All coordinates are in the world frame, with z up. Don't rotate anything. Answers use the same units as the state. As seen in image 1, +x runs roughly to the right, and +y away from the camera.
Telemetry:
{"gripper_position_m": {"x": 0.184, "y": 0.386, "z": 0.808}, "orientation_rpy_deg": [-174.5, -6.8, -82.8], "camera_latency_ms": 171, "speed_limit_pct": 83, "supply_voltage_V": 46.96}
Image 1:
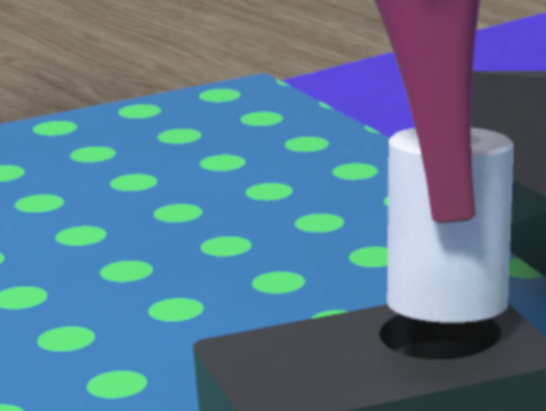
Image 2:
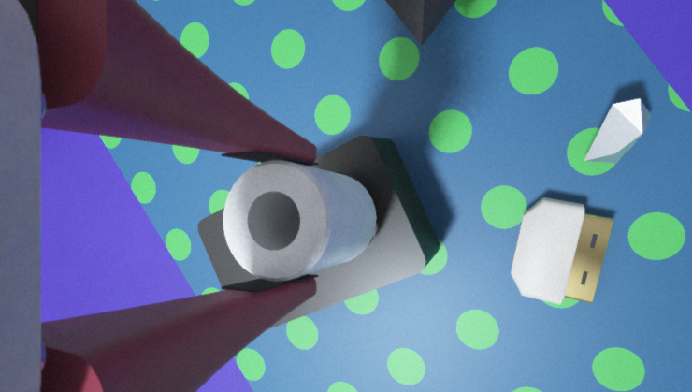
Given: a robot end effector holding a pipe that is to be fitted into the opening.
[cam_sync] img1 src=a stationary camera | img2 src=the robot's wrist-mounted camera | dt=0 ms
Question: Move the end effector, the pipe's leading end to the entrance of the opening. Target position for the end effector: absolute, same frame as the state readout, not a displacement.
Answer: {"x": 0.182, "y": 0.386, "z": 0.798}
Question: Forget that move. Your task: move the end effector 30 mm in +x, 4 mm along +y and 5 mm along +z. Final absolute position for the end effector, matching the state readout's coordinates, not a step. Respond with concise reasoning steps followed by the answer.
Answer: Now at {"x": 0.184, "y": 0.386, "z": 0.808}
Move by {"x": 0.030, "y": 0.004, "z": 0.005}
x: 0.184 + 0.030 = 0.214
y: 0.386 + 0.004 = 0.390
z: 0.808 + 0.005 = 0.813
So: {"x": 0.214, "y": 0.390, "z": 0.813}
